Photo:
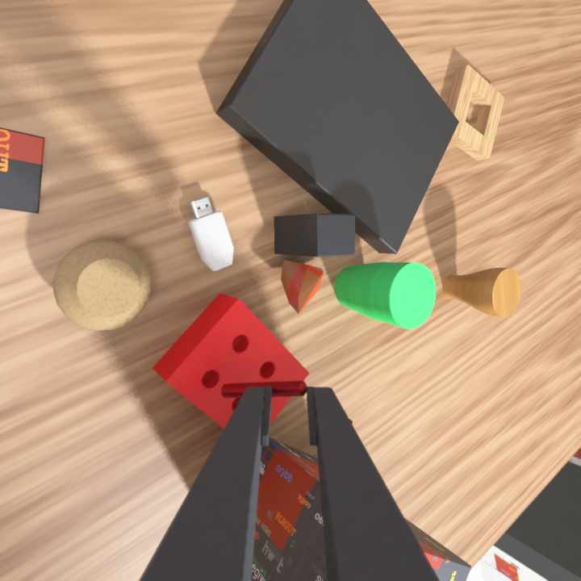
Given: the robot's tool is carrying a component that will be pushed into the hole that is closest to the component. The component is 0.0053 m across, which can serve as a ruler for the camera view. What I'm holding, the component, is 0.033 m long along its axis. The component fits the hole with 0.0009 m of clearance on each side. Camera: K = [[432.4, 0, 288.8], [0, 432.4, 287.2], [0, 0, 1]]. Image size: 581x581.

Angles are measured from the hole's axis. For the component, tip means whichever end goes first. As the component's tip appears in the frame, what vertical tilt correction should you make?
Tip tilted up

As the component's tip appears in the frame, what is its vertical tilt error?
Tip tilted down

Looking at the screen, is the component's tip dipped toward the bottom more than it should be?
Yes

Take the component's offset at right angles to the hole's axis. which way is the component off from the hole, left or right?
right

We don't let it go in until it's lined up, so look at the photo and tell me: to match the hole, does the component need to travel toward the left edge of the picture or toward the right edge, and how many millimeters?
Toward the left edge, 1.5 mm

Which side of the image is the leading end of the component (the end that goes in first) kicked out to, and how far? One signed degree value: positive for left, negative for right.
33°

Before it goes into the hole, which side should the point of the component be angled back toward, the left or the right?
It should be angled back toward the right.

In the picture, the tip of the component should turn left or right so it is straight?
right

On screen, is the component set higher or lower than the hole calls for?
lower
